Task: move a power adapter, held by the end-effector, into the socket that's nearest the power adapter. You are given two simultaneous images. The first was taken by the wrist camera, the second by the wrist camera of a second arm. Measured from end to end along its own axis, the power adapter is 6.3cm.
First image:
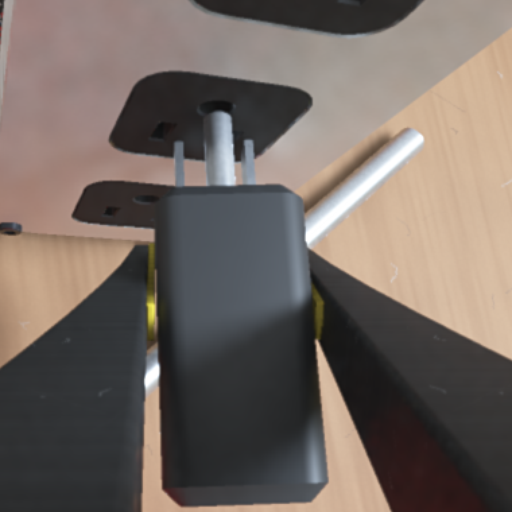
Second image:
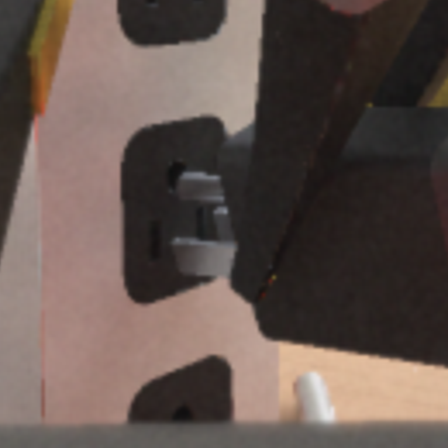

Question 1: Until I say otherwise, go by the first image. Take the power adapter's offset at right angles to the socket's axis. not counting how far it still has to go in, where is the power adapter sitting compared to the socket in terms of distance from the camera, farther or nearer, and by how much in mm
farther, 2.5 mm
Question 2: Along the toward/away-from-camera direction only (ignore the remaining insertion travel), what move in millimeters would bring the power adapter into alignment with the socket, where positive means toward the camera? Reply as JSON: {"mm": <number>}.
{"mm": 2.5}
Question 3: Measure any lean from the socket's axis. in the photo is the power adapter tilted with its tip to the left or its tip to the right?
left
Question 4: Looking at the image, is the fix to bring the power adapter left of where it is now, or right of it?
The fix is to bring it left.
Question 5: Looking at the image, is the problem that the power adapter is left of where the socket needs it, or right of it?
It's right of it.
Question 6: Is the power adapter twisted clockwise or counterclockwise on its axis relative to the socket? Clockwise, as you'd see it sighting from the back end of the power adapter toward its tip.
counterclockwise
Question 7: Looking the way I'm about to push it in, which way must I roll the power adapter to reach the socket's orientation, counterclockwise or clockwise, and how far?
Clockwise, 15°.
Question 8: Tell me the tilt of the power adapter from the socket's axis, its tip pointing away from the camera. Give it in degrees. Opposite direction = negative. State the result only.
+4
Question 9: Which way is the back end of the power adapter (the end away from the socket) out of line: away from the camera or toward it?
Toward it
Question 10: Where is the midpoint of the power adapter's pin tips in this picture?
[214, 133]
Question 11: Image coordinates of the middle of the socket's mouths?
[205, 124]
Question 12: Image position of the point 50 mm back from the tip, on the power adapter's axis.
[230, 415]
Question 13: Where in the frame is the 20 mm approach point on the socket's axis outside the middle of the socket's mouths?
[207, 233]
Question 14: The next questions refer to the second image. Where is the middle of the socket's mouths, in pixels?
[179, 207]
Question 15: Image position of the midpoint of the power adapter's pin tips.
[190, 215]
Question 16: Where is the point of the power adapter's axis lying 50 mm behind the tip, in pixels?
[423, 233]
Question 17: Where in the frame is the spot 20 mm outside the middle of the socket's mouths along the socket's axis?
[263, 222]
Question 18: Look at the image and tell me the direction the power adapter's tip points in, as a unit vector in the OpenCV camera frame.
[-0.77, 0.04, 0.64]
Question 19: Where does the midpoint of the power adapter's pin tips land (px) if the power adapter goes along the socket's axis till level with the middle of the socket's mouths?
[187, 214]
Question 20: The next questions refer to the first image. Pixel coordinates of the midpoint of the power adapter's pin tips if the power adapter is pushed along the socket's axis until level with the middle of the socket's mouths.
[214, 130]
